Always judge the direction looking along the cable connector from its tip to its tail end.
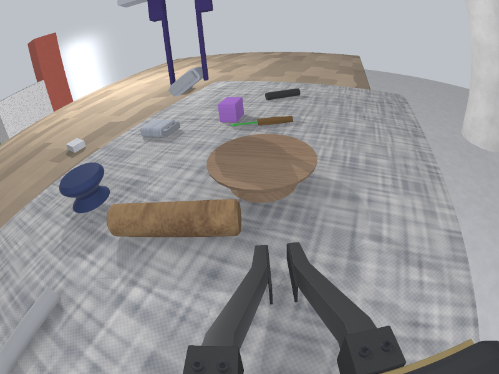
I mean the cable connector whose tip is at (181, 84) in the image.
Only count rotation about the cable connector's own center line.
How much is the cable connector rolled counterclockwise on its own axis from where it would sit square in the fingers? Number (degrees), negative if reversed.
31
